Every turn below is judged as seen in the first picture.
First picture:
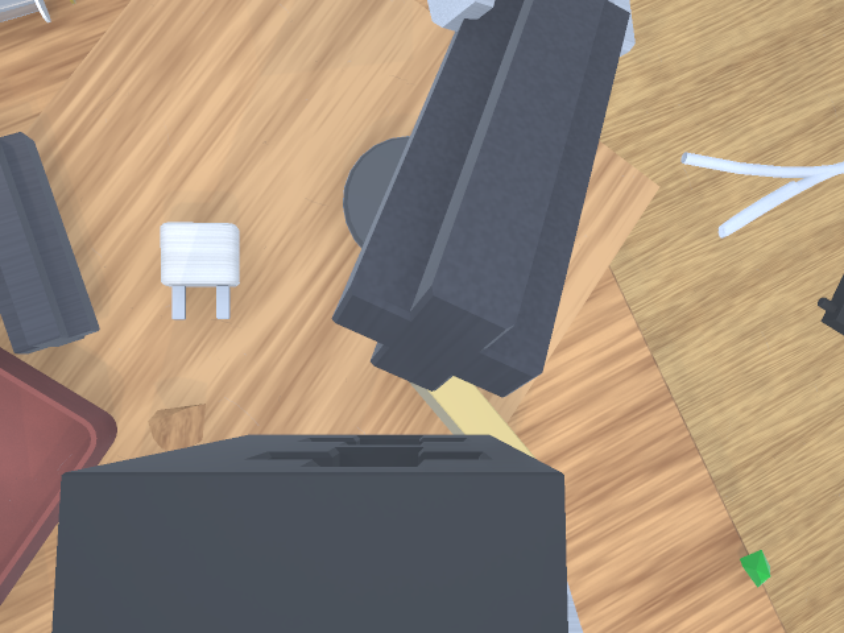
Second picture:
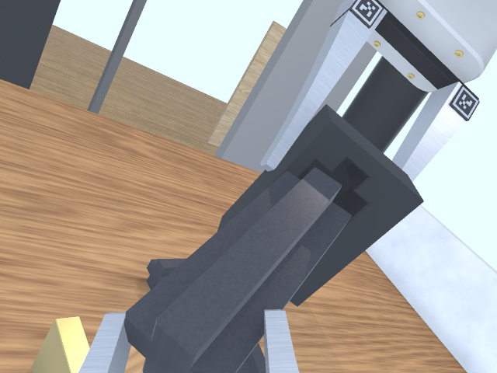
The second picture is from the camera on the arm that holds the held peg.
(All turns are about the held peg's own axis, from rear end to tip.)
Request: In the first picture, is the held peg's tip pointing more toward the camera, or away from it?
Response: Toward
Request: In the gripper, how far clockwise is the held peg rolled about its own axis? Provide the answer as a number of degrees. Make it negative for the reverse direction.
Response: -19.5
